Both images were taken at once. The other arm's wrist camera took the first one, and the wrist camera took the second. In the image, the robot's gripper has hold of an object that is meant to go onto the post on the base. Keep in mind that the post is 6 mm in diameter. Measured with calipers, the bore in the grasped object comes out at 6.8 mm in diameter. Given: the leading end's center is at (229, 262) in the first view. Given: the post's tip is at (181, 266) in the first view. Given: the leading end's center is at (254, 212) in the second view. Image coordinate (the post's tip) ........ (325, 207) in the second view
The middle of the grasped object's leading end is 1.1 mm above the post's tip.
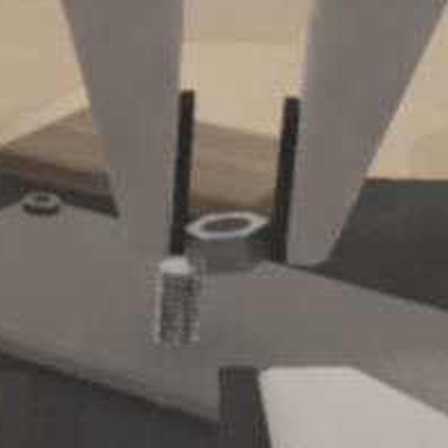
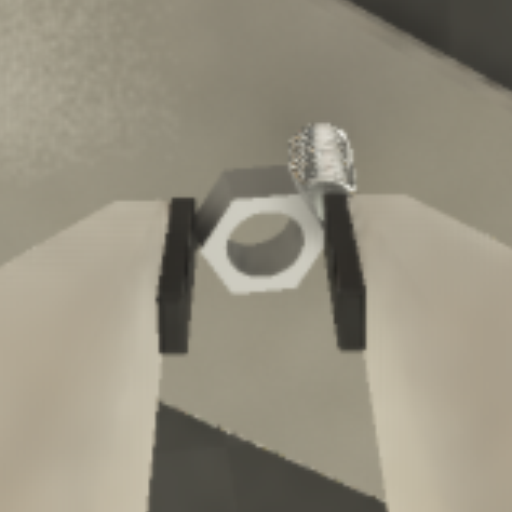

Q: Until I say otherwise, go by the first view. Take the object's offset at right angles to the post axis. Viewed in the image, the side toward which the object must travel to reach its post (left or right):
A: Left

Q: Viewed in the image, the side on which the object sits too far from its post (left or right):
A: Right

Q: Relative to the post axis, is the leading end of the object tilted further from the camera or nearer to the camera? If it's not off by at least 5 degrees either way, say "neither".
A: neither

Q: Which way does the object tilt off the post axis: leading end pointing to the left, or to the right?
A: Right

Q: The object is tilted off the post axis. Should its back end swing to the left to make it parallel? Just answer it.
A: No

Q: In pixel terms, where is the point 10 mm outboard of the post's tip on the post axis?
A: (186, 193)

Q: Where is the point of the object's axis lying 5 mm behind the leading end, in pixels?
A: (225, 225)

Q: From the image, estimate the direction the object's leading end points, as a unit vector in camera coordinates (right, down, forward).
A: [0.13, 0.92, 0.36]

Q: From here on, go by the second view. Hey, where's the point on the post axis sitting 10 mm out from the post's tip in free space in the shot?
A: (331, 271)

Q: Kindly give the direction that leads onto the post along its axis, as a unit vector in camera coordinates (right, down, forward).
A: [0.01, -0.53, 0.85]

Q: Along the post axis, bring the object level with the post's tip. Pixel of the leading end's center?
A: (253, 206)

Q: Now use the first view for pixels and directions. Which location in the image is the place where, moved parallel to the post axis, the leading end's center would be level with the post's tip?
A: (229, 270)
